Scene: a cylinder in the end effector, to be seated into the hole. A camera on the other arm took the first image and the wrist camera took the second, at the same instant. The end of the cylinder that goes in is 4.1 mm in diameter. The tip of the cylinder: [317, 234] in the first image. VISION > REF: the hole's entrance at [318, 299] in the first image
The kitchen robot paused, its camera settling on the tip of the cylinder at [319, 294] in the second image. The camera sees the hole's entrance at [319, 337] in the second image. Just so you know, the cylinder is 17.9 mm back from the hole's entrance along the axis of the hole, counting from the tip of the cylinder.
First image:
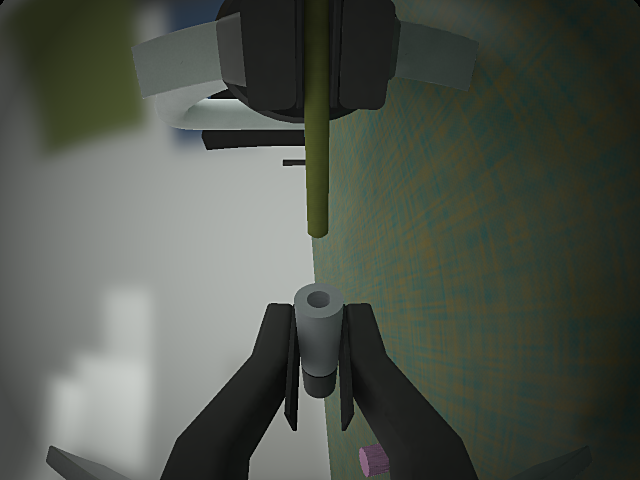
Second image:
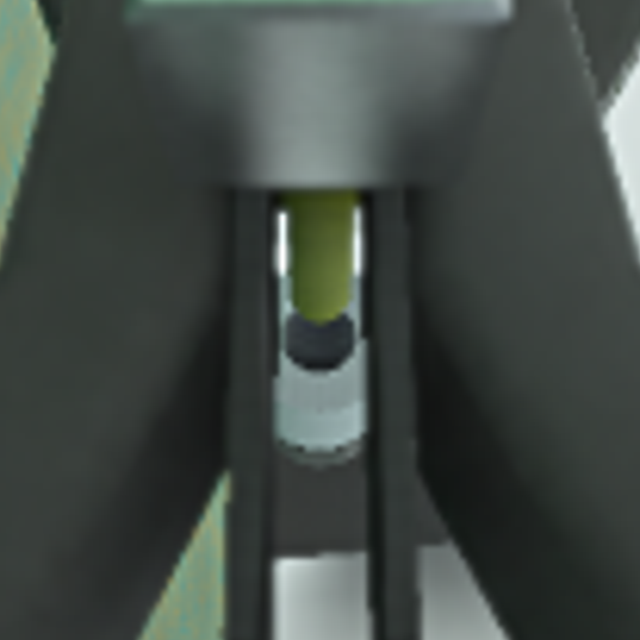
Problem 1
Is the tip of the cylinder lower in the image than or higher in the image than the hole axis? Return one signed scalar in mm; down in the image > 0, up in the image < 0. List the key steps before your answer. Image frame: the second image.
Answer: Leading end at [319, 294], hole at [319, 337]
Gap along the axis ≈ 17.9 mm
Pushed straight in, it lands at [320, 338]
Its miss has a component of 1.8 px down in the image
Scale that way ≈ 12.4 px/mm
Offset = 1.8 / 12.4 = 0.1 mm
So: +0.1
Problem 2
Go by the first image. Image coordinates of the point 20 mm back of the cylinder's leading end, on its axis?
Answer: [317, 132]
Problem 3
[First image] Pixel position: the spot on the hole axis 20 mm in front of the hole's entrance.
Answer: [318, 225]
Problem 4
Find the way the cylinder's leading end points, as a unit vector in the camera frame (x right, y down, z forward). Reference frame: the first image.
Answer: [0.01, 0.83, 0.56]
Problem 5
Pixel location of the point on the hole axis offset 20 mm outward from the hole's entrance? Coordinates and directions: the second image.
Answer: [318, 286]
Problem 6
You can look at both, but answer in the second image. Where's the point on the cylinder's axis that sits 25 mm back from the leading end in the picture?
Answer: [319, 200]
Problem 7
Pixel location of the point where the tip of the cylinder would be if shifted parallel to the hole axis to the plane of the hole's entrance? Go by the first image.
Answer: [318, 298]
